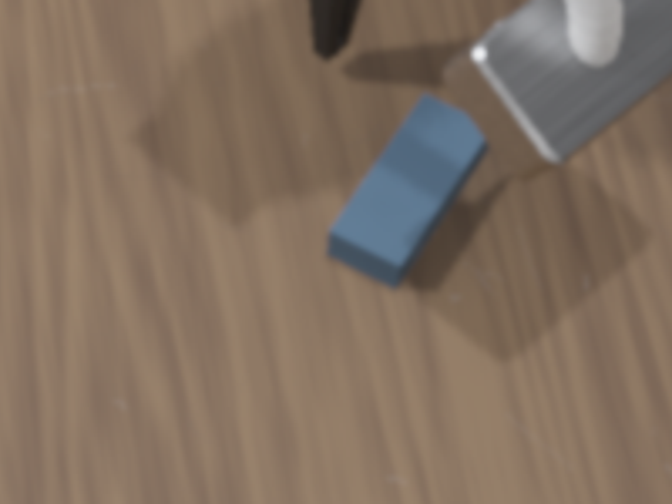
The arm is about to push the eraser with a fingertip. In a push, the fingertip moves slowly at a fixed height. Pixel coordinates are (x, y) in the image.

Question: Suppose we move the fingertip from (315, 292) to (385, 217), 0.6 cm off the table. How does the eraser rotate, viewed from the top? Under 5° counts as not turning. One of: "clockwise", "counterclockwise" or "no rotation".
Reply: no rotation
